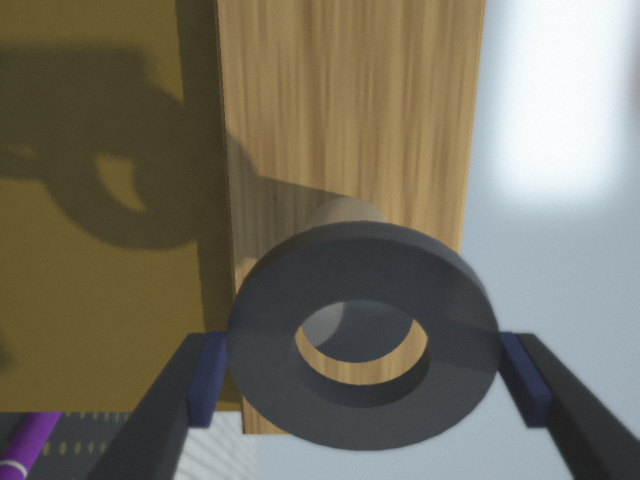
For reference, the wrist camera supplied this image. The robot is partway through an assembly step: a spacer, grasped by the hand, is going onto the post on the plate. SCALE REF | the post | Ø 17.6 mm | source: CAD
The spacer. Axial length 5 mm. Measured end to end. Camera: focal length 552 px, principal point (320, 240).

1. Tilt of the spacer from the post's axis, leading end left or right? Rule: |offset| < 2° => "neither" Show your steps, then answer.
Leading end at (360, 335)
10 mm back along its center line: (360, 386)
If it were straight, that would be at (366, 378)
The difference has a component of 6.6 px left
At about 8.13 px/mm, that's 6.6 / 8.13 = 0.8 mm
Its tail end leans asin(0.8 / 10) = 5° that way, so its leading end points right
=> right

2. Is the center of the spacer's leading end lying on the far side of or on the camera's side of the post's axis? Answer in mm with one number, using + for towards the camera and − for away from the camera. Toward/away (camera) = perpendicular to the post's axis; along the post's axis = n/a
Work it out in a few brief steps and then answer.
Leading end at (360, 335), post at (356, 314)
Gap along the axis ≈ 7.7 mm
Pushed straight on, it lands at (357, 308)
Its miss has a component of 6.1 px towards the camera
Scale that way ≈ 5.75 px/mm
Offset = 6.1 / 5.75 = 1.1 mm
=> 1.1

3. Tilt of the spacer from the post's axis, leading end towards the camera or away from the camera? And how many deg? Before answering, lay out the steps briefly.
If it were straight, the spacer would be seen about 32° from end-on
It's seen about 39° from end-on
Its tail end leans 39 - 32 = 7° away from the camera, so its leading end points towards the camera
=> 7° towards

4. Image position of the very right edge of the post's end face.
(413, 307)

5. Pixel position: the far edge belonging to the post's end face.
(362, 362)

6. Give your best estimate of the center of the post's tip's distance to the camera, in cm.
8.5 cm

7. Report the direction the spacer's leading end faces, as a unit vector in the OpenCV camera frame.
[0.07, -0.49, 0.87]

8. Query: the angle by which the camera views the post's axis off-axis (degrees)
30

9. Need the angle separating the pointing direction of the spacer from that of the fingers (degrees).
8

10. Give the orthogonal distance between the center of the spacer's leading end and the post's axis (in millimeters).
1.1
